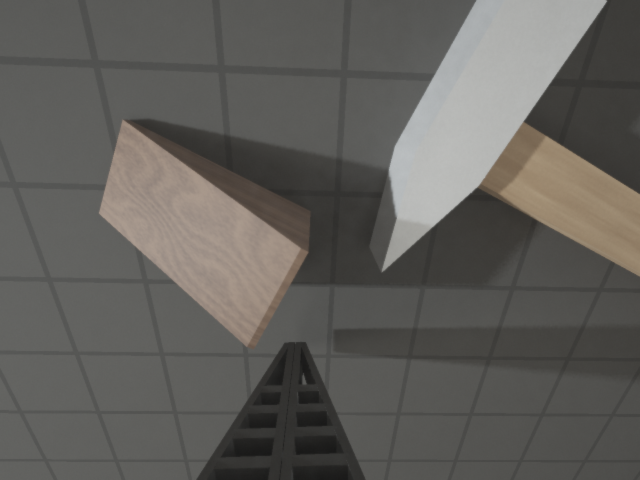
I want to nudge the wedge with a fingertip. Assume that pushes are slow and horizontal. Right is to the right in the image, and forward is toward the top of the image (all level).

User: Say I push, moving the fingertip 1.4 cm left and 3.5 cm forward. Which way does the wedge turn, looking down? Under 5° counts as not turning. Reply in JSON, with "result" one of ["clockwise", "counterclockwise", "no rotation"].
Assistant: {"result": "no rotation"}
